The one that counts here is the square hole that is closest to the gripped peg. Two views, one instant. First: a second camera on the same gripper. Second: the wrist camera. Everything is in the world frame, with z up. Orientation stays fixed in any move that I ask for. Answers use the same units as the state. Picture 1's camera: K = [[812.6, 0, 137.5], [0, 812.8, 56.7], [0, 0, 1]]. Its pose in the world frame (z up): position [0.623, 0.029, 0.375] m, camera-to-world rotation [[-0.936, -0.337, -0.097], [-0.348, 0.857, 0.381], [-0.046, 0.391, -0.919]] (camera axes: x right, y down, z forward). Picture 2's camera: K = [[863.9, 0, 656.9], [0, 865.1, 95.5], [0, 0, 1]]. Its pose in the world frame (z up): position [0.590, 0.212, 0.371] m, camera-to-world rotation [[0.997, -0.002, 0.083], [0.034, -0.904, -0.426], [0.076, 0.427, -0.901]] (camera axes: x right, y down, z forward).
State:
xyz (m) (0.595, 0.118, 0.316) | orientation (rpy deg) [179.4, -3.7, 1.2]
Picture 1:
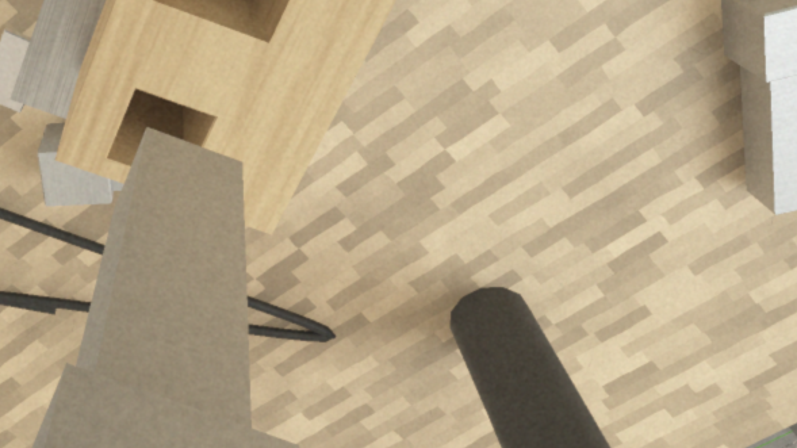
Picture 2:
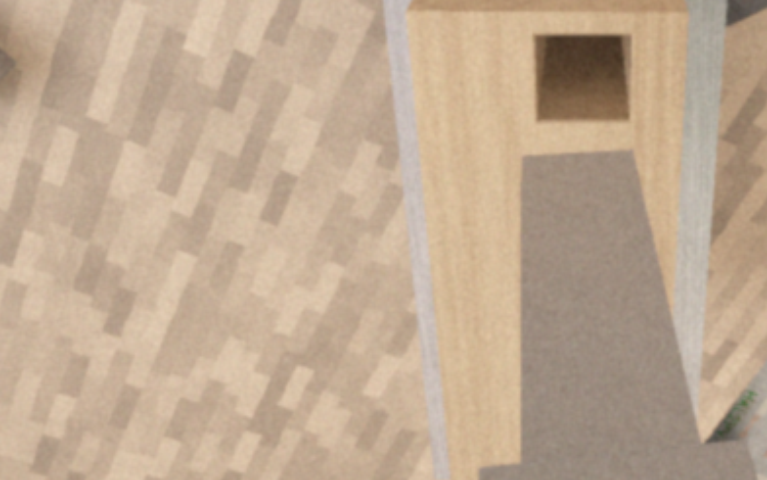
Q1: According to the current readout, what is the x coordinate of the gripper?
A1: 0.595
